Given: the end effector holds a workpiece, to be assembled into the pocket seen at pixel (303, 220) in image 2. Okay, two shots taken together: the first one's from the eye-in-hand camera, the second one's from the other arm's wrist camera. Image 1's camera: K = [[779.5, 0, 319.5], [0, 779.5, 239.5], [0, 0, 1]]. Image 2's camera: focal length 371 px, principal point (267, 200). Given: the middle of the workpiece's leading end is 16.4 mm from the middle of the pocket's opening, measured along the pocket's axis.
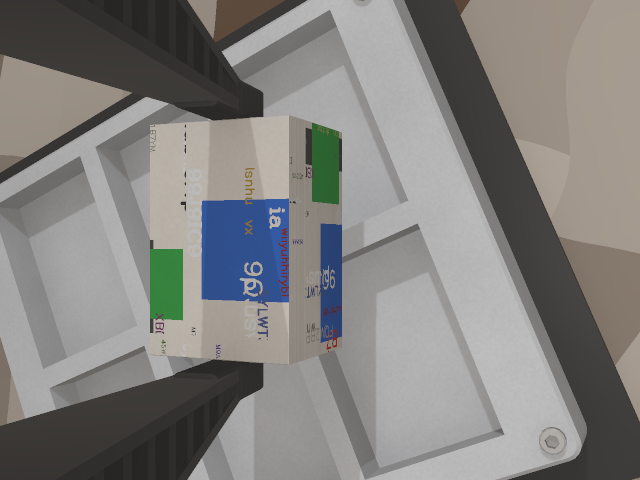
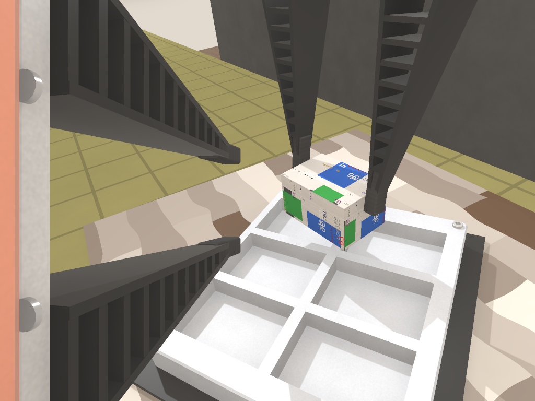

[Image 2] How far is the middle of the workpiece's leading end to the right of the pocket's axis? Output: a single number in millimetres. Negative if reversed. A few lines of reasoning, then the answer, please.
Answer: Leading end at (332, 217), pocket at (303, 220)
Gap along the axis ≈ 16.4 mm
Pushed straight in, it lands at (332, 238)
Its miss has a component of 28.7 px right
Scale that way ≈ 1.58 px/mm
Offset = 28.7 / 1.58 = 18.2 mm
=> 18.2

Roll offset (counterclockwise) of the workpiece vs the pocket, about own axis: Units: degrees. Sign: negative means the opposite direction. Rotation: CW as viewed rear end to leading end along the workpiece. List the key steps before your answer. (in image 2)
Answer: Across its leading end, its midline runs from (304, 200) to (365, 236)
Matched to the pocket, that would run from (295, 208) to (373, 226)
So it's rolled about 23° clockwise
=> -23

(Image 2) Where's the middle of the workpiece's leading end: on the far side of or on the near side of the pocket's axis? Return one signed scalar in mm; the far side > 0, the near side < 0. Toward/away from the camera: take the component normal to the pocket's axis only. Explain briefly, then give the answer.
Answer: Image 2: leading end at (332, 217), pocket at (303, 220)
Image 1: leading end at (277, 239), pocket at (305, 135)
Let g be the gap along the axis, d the offset away from image 2's camera, and s the offset to the right in image 2
s ≈ 18.2 mm
In image 2 it looks 0.6 mm out along the axis: 0.79 g + 0.61 d - 0.03 s = 0.6
In image 1 it looks 25.2 mm across the axis (down is positive): -0.92 d + 0.39 s = 25.2
Solving: g = 16.6 mm, d = -19.7 mm
=> -19.7
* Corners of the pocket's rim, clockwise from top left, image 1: (213, 77), (329, 9), (408, 200), (281, 258)
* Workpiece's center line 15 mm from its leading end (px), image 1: (246, 239)
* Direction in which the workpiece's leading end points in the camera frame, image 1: [0.40, 0.00, 0.91]
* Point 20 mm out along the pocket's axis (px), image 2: (301, 195)
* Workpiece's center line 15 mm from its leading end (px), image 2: (332, 196)
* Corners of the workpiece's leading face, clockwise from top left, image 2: (284, 212), (323, 190), (384, 222), (344, 250)
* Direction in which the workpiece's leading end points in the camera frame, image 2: [0.12, 0.81, 0.57]
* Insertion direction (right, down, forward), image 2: [0.11, 0.82, 0.56]
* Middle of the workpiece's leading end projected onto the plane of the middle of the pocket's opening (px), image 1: (306, 240)
